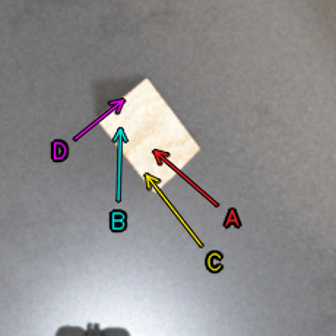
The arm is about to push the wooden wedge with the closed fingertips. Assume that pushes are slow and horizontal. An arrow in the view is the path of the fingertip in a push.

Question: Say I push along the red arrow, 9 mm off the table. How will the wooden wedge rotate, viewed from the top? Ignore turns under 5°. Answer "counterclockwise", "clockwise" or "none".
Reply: none
